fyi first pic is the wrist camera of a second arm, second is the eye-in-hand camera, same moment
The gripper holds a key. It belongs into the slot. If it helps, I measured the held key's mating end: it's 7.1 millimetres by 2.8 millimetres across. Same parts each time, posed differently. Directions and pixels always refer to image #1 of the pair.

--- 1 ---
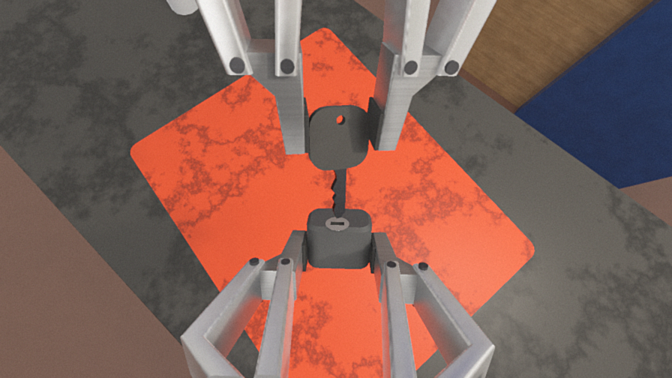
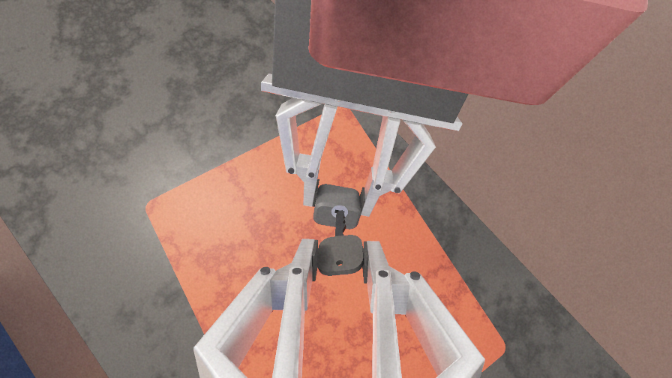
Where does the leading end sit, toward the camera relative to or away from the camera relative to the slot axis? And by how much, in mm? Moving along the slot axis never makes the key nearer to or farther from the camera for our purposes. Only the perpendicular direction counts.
8.5 mm toward

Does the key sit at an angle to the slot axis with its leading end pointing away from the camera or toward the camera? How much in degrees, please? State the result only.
0°

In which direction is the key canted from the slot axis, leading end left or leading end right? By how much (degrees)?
0°

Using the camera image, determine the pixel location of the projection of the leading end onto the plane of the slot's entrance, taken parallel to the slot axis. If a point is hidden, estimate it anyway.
[337, 232]

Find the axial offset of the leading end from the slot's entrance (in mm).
9.9

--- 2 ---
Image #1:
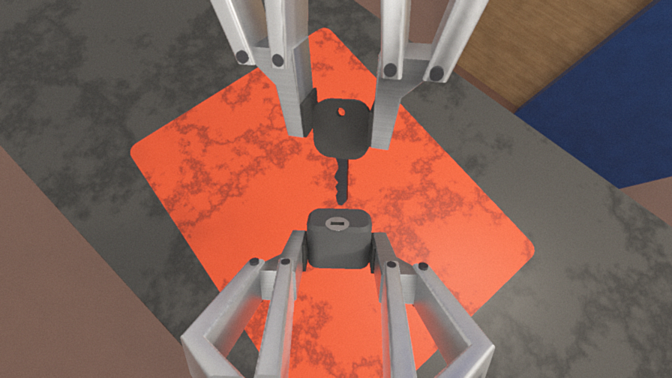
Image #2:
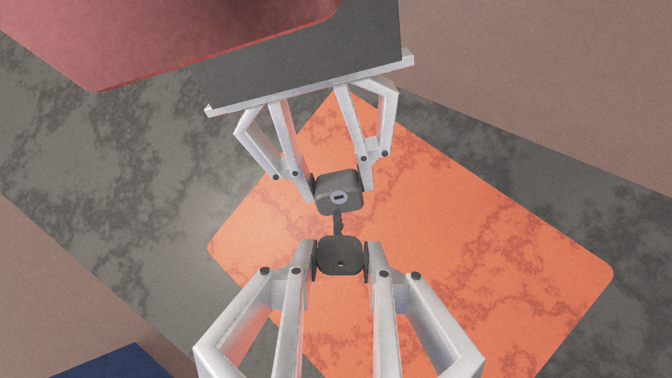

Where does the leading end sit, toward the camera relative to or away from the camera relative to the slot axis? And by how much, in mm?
2.2 mm away

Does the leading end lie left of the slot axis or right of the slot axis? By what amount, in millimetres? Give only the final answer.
1.6 mm right

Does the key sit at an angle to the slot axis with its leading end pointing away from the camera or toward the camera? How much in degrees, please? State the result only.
0°

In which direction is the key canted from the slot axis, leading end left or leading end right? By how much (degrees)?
1° right

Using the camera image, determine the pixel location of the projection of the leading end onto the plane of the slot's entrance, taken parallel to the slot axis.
[340, 221]

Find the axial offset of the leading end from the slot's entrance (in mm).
11.2

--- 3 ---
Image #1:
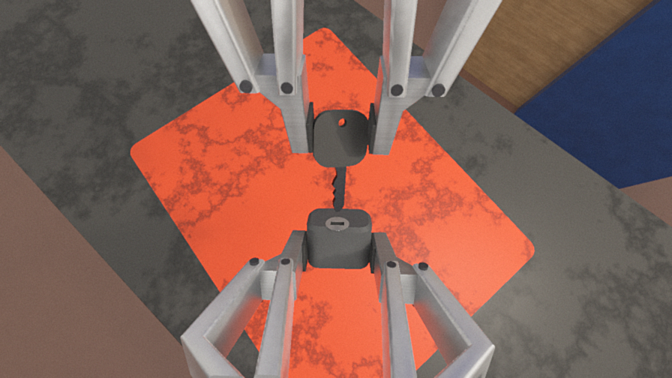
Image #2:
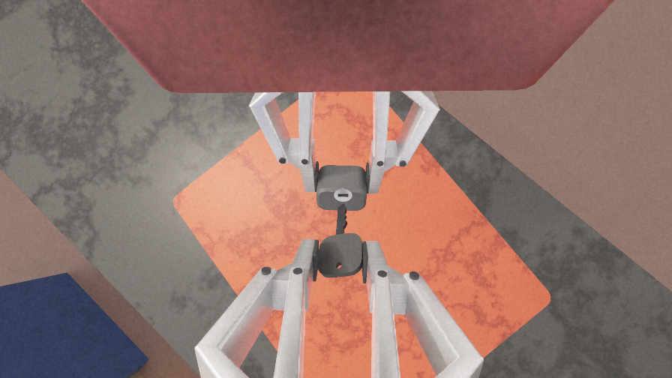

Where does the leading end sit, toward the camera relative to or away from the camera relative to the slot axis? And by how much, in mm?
4.2 mm away

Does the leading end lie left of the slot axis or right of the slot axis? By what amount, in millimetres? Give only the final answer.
0.4 mm left

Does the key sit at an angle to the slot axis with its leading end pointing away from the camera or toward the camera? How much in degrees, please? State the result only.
0°

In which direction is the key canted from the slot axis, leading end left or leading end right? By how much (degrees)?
2° left

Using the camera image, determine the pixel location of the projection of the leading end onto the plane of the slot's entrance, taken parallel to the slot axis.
[336, 219]

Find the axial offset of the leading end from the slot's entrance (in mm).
5.8

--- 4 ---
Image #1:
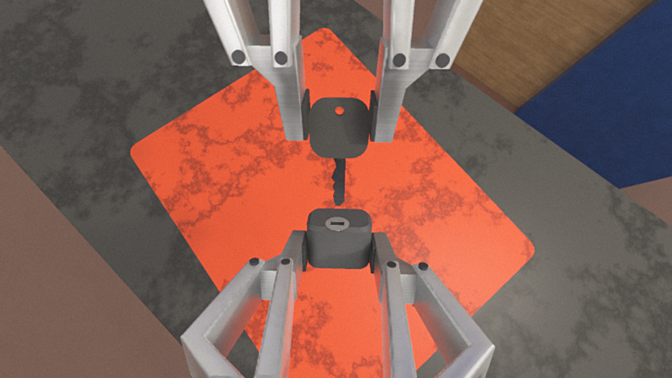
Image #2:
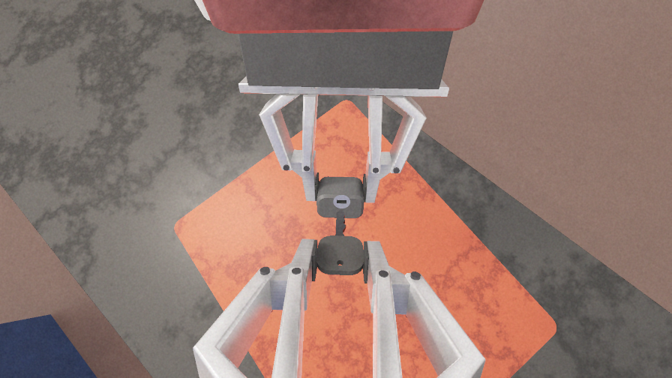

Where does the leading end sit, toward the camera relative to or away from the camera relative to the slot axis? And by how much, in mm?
0.0 mm

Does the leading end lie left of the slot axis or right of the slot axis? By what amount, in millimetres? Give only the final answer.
0.0 mm

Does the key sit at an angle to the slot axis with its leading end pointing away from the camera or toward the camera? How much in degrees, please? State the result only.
0°

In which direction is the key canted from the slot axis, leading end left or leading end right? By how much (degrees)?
0°

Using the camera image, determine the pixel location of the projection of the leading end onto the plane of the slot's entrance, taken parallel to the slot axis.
[337, 223]

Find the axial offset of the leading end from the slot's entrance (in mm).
12.0
